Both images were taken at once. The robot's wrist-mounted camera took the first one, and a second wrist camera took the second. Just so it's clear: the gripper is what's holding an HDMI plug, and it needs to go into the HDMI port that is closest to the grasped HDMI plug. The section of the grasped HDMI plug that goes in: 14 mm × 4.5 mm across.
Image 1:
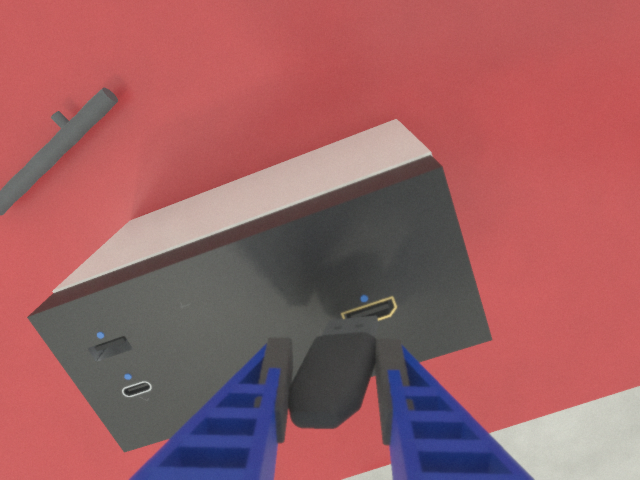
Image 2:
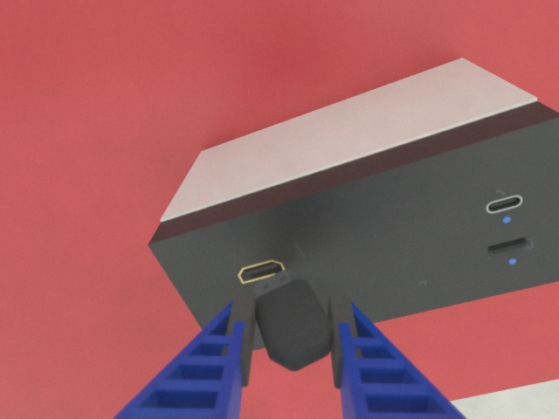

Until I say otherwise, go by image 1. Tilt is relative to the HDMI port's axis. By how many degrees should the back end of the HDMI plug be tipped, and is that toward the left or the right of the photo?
19.3°, toward the right.

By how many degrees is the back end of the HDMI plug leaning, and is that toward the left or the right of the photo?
19.3°, toward the left.

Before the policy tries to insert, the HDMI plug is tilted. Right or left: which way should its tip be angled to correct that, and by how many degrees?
Left, 19.3 degrees

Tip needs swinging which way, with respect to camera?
Away from the camera.

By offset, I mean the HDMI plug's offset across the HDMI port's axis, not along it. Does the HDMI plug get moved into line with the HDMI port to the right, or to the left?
right

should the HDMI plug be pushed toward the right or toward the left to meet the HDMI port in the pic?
toward the right
